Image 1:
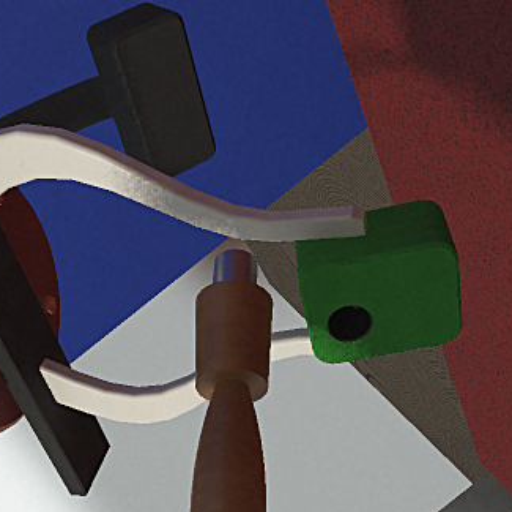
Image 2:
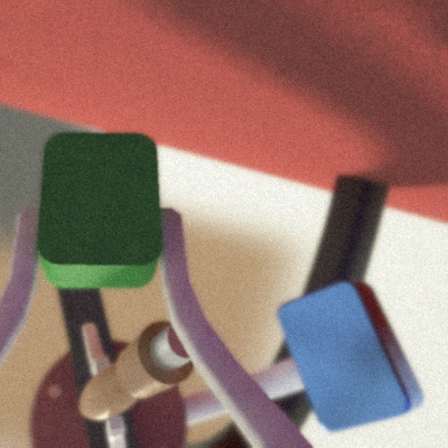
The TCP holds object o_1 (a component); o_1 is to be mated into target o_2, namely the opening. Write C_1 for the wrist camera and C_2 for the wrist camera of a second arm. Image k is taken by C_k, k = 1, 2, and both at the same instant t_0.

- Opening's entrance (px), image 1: (349, 324)
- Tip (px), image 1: (235, 262)
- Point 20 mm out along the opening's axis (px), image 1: (360, 392)
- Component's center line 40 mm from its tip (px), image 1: (229, 459)
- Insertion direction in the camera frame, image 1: [0.02, -0.70, 0.72]
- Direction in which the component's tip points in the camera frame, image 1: [0.03, -0.88, 0.47]
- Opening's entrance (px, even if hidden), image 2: (90, 251)
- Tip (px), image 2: (184, 339)
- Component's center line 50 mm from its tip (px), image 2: (110, 391)
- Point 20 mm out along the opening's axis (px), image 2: (90, 278)
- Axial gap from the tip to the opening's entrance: 1 mm
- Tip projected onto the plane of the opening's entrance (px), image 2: (184, 338)
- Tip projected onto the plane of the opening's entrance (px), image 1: (235, 258)

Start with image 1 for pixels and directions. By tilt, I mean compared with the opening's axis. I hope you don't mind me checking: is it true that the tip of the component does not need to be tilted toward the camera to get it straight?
Yes

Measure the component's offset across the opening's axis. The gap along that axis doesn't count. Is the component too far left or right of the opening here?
left

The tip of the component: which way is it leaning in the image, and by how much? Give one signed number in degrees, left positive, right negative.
-3°

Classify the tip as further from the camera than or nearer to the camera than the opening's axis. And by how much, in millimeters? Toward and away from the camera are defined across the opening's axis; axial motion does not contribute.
Nearer, 18 mm
